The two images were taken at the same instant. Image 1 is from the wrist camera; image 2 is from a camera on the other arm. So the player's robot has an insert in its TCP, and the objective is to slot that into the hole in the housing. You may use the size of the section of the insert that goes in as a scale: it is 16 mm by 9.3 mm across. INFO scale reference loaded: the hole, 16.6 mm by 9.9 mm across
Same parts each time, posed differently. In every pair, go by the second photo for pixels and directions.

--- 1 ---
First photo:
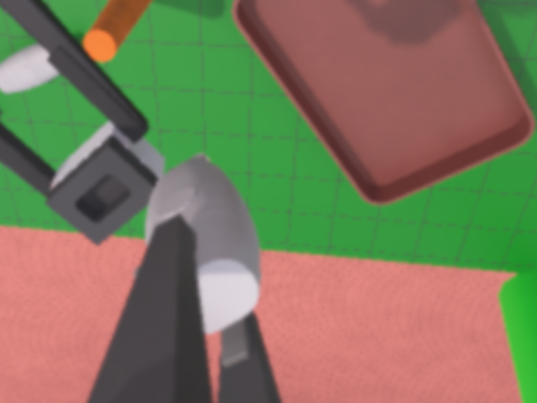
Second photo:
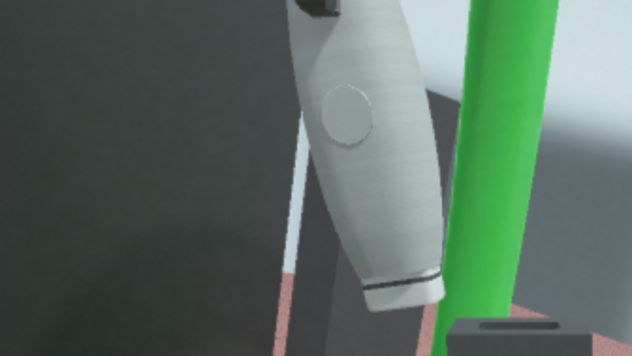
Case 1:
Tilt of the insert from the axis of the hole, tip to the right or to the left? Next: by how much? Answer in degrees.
right, 9 degrees
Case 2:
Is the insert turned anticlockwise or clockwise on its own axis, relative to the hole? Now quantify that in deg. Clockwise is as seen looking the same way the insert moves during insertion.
clockwise, 10 degrees
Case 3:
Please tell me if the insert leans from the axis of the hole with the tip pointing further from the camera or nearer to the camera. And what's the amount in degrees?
further, 1 degree
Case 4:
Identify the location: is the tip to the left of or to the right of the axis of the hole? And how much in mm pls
left, 23.7 mm
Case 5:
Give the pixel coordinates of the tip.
(407, 304)
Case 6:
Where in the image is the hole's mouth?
(519, 325)

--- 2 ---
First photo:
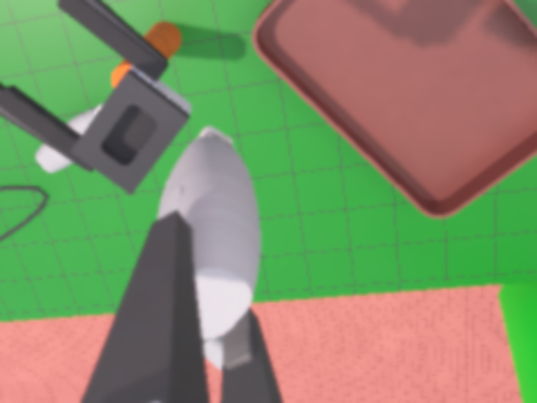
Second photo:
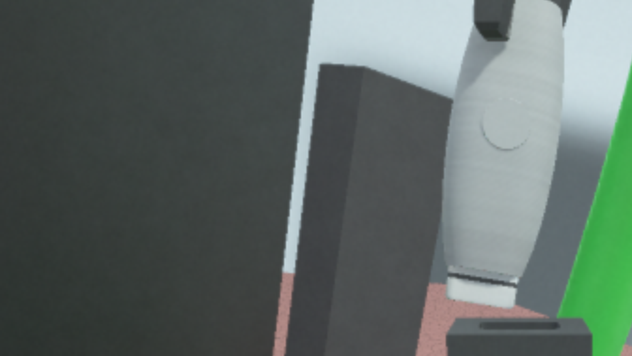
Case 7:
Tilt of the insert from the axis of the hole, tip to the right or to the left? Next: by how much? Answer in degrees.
left, 9 degrees
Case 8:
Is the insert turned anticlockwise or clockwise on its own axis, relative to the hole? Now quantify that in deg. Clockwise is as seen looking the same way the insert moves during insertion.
anticlockwise, 4 degrees
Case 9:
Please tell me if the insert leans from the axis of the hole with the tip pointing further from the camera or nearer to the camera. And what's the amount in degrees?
nearer, 8 degrees
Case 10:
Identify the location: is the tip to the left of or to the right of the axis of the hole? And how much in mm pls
left, 8.8 mm
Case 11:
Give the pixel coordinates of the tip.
(478, 303)
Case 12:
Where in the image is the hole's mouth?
(519, 325)

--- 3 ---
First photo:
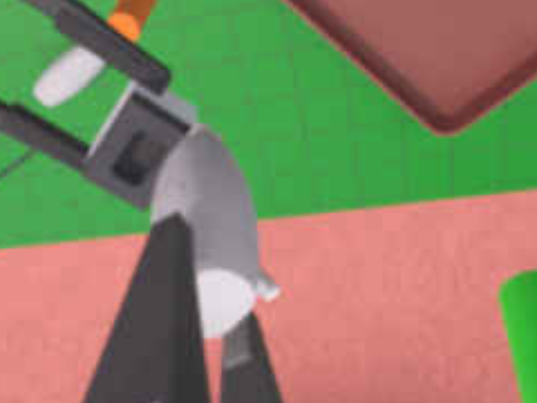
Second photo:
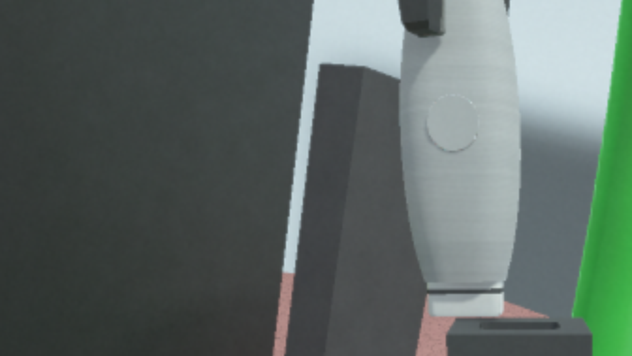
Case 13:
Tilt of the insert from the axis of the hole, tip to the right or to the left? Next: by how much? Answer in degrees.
right, 1 degree
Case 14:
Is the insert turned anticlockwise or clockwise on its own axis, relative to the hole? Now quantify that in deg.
clockwise, 4 degrees
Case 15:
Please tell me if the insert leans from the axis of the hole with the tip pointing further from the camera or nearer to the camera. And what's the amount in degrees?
nearer, 3 degrees
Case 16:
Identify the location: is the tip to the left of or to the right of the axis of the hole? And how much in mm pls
left, 11.3 mm
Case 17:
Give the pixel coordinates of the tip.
(466, 314)
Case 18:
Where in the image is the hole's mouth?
(519, 325)

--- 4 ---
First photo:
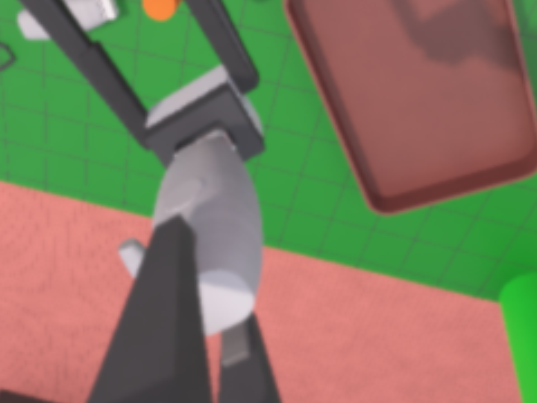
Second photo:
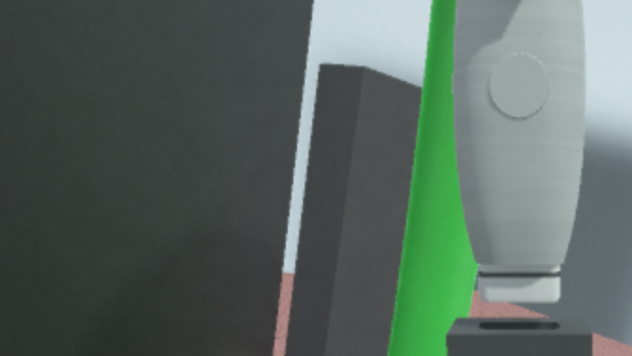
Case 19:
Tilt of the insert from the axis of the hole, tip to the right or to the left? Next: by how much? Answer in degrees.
0 degrees
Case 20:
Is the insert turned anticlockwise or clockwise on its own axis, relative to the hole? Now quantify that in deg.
0 degrees
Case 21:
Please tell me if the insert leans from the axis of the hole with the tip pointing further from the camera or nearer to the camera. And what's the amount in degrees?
0 degrees
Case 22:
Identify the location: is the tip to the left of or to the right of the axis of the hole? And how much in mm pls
0.0 mm
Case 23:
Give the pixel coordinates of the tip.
(519, 299)
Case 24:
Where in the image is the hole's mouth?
(519, 325)
